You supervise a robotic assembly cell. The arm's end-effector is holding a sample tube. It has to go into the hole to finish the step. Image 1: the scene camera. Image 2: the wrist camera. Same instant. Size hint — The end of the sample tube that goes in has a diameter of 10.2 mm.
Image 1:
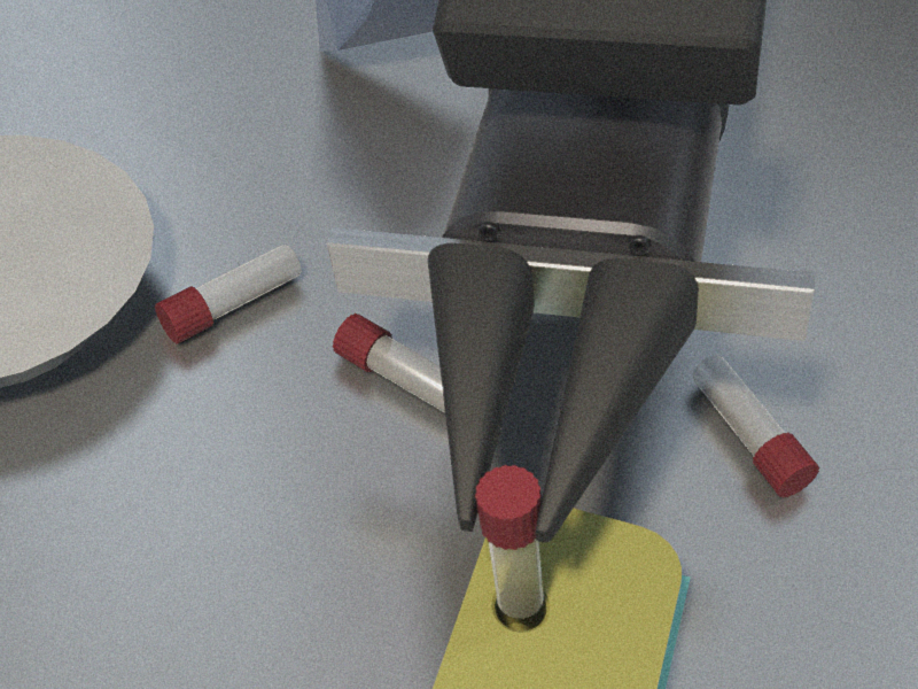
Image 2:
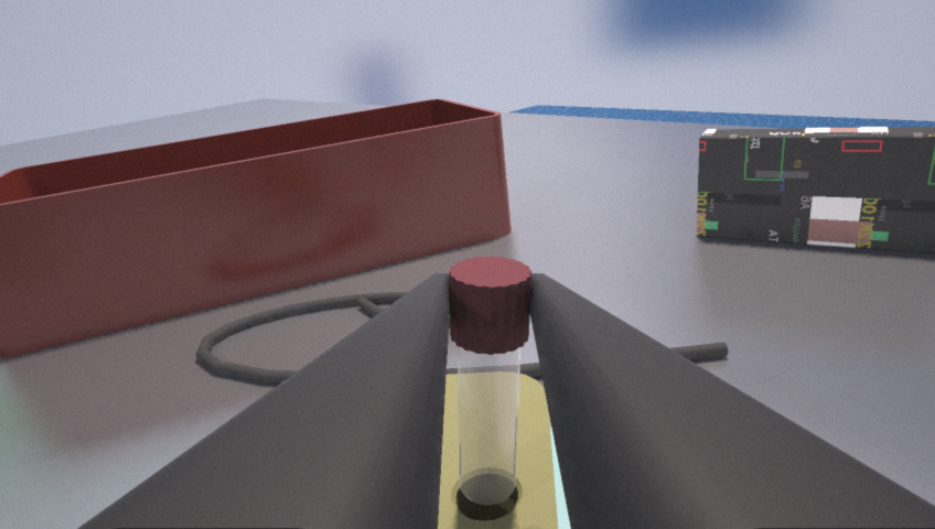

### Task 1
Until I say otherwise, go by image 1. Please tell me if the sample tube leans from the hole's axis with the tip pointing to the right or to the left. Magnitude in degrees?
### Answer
7° right
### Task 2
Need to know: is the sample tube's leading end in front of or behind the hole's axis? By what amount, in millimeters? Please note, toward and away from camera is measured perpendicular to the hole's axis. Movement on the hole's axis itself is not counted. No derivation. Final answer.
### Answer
0 mm
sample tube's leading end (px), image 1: (520, 599)
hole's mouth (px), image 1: (520, 605)
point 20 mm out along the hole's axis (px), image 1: (526, 558)
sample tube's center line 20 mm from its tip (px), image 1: (514, 551)
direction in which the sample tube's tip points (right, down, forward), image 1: [0.10, 0.66, 0.75]
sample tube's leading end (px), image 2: (487, 486)
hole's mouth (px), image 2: (486, 492)
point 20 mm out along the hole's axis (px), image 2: (474, 402)
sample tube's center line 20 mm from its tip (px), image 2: (488, 392)
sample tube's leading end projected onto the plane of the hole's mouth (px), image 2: (488, 494)
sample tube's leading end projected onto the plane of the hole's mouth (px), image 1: (519, 604)
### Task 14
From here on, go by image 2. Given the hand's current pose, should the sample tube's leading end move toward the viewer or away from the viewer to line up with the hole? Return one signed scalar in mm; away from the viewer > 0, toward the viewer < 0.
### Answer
0
